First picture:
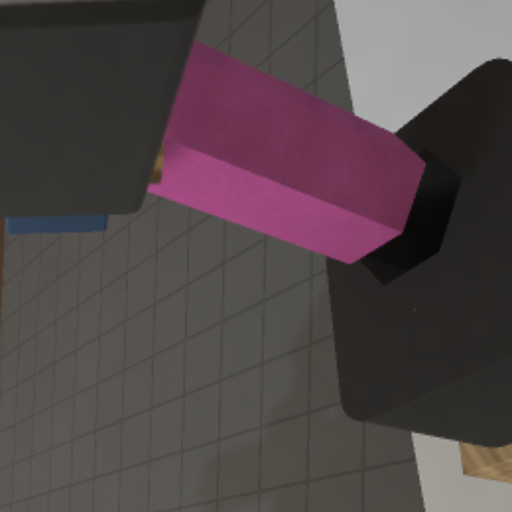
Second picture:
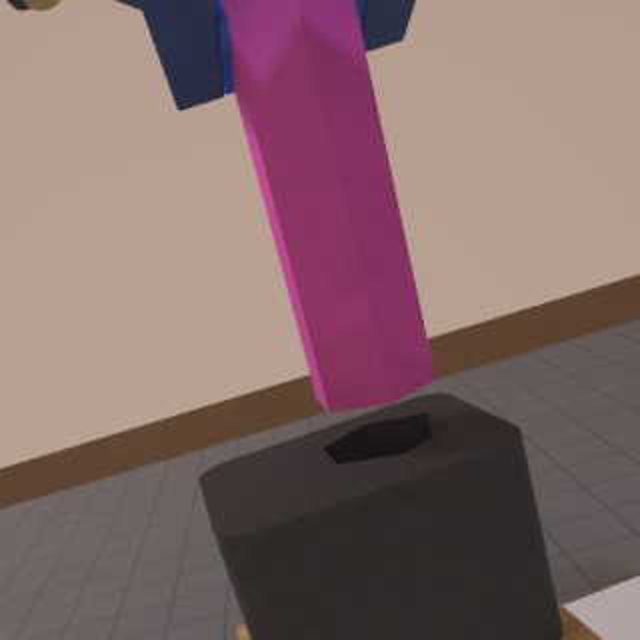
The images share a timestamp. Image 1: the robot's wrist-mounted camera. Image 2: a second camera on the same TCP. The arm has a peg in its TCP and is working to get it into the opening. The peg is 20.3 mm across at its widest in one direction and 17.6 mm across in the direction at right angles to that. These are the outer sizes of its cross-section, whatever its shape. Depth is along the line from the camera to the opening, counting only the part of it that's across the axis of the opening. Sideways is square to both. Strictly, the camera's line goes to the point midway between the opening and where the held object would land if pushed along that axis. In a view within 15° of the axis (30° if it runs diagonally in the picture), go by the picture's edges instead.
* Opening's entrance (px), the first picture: (404, 218)
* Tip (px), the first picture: (371, 200)
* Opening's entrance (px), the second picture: (383, 437)
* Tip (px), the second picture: (374, 389)
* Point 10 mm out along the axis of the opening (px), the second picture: (368, 381)
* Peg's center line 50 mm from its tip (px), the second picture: (294, 62)
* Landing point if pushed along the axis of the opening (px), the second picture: (387, 438)
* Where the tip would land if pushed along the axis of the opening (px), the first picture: (408, 213)
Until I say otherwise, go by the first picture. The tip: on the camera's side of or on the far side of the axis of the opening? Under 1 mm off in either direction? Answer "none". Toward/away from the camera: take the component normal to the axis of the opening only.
none
